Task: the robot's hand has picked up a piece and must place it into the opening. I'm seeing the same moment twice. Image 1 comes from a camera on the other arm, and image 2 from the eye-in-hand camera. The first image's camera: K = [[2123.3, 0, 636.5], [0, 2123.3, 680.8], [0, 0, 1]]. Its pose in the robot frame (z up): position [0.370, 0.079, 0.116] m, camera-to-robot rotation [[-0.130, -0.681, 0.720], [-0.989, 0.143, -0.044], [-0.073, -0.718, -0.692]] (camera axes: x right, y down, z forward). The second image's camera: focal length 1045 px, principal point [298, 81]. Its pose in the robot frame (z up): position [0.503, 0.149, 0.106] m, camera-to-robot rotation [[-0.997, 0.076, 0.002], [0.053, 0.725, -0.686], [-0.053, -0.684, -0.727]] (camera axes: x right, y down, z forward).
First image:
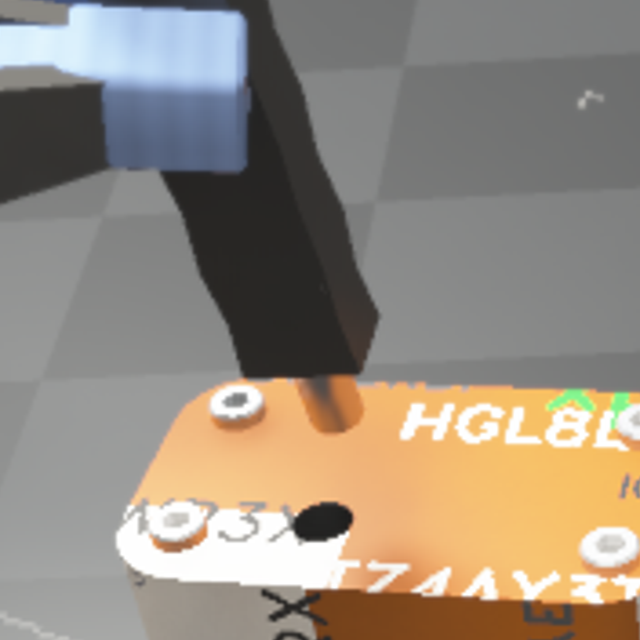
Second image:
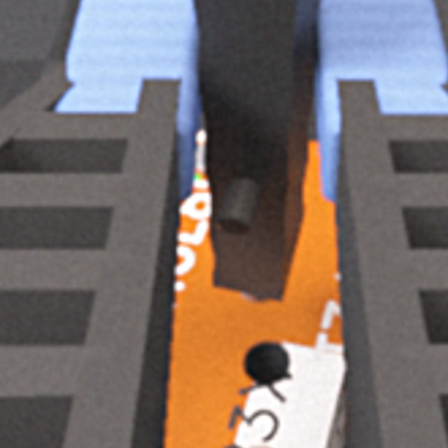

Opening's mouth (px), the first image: [322, 521]
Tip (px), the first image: [338, 416]
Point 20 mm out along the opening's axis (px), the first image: [276, 318]
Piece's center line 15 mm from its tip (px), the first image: [281, 266]
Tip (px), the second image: [259, 283]
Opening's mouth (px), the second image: [266, 362]
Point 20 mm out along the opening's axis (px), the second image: [250, 254]
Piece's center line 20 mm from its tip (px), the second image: [260, 177]
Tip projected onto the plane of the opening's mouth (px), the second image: [267, 336]
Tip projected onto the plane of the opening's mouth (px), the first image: [359, 517]

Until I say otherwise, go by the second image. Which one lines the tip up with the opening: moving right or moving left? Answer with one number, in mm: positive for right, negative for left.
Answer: -0.4

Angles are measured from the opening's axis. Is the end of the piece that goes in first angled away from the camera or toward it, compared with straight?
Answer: away

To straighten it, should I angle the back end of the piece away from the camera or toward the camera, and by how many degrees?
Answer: Away from the camera, 7 degrees

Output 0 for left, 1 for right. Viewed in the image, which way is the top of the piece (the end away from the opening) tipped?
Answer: 1

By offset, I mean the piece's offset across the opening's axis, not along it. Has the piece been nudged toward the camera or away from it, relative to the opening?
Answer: Away from it

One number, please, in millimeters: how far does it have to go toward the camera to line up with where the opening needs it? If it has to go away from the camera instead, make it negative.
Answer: +3.0 mm
